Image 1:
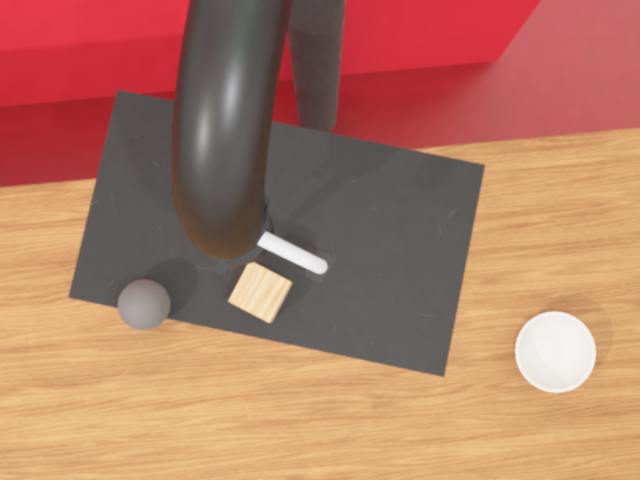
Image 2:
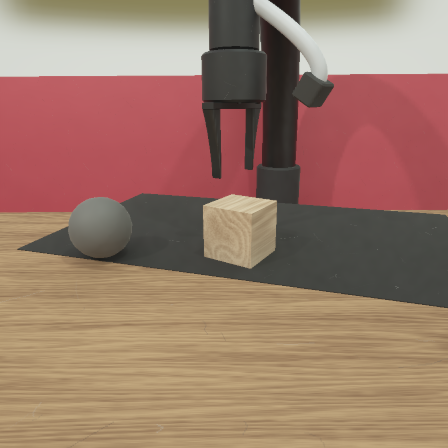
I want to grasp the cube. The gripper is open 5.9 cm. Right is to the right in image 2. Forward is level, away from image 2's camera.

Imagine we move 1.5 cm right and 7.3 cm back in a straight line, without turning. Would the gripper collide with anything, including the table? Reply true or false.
false
